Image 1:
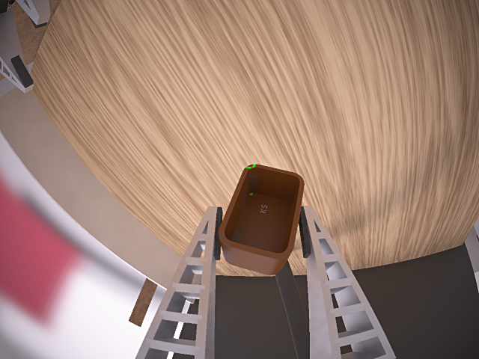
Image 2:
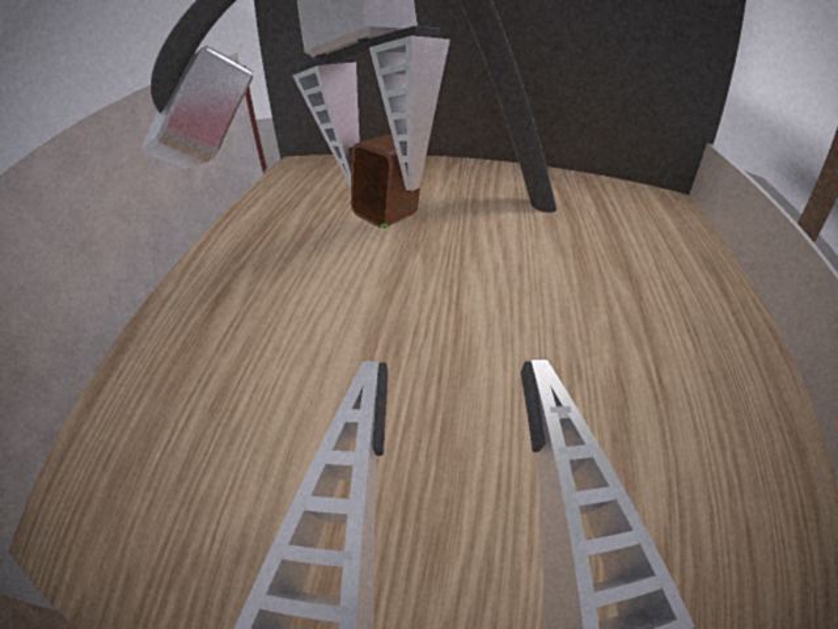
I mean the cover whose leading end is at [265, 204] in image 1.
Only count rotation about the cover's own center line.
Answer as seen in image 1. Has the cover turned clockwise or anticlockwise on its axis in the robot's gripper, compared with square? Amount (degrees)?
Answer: 17 degrees clockwise
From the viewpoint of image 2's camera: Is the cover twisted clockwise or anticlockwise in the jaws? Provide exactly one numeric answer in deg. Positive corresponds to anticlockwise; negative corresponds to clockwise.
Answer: -17
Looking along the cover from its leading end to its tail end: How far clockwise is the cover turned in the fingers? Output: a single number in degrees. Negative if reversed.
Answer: +17
